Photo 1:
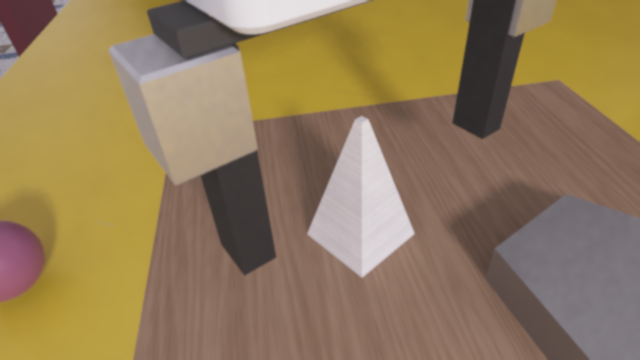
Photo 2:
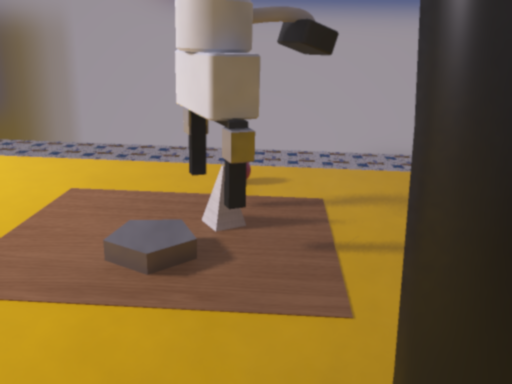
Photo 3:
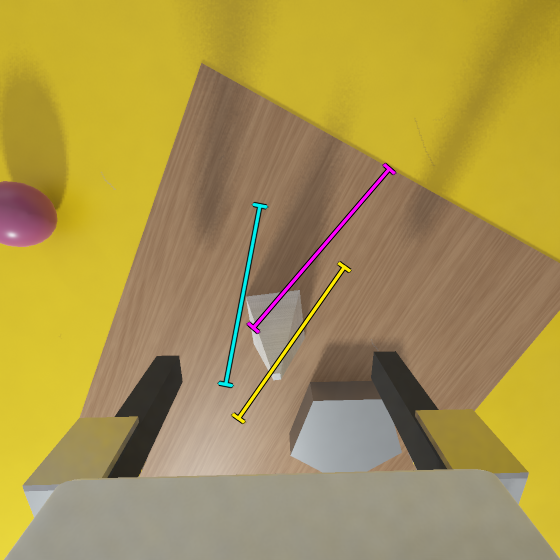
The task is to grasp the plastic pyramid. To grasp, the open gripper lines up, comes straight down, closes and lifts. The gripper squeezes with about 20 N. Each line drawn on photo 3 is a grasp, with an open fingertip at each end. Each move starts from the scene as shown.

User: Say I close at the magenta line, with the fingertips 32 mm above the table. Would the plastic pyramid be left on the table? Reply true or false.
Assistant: true

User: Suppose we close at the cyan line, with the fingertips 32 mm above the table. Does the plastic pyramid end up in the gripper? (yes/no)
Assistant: no
